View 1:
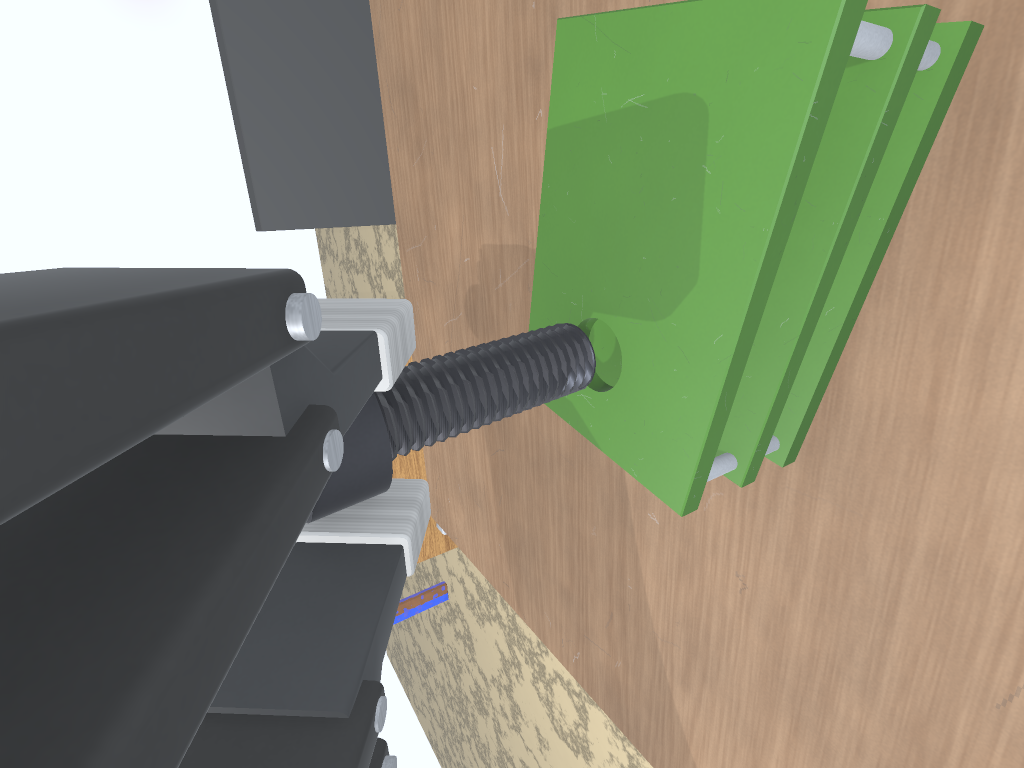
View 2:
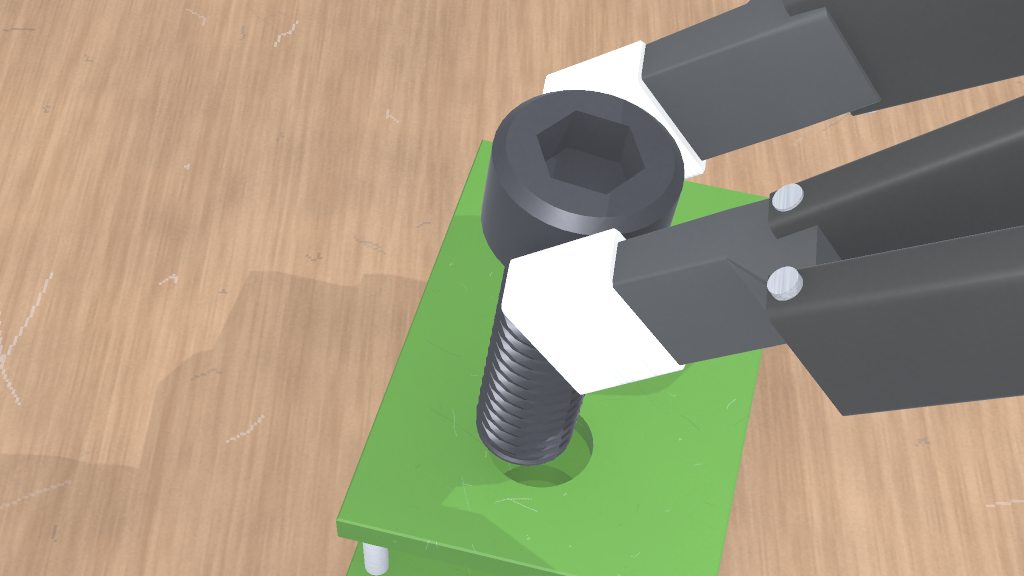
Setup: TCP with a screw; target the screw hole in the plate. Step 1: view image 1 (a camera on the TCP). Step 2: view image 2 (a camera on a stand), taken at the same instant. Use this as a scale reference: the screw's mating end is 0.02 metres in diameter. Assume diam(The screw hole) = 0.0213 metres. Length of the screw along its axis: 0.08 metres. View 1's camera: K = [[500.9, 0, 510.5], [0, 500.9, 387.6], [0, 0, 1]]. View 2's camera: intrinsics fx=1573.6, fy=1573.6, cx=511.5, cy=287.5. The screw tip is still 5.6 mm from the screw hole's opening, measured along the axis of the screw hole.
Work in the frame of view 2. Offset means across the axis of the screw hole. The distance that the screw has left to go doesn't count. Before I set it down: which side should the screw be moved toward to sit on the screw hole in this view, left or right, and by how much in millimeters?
Right, 3.5 millimeters
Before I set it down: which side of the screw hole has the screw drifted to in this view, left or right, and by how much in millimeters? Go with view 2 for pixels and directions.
Left, 3.5 millimeters
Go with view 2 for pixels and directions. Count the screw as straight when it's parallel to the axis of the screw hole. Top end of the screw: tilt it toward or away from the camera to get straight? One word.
away
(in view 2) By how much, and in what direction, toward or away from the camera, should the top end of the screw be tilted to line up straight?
2° away from the camera
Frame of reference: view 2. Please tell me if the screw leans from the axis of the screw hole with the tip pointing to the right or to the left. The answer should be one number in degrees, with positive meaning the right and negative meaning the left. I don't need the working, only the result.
-6
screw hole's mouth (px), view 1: (595, 355)
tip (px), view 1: (572, 356)
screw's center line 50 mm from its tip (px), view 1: (413, 406)
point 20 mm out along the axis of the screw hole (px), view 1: (537, 368)
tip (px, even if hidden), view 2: (523, 425)
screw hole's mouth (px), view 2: (540, 442)
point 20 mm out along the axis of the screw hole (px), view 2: (544, 383)
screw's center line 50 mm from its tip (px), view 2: (561, 270)
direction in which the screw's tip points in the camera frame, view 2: [-0.12, 0.61, 0.79]
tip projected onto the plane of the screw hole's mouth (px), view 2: (523, 441)
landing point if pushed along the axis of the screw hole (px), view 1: (587, 352)
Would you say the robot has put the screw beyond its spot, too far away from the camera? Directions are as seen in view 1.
Yes
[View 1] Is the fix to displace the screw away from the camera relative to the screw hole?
No
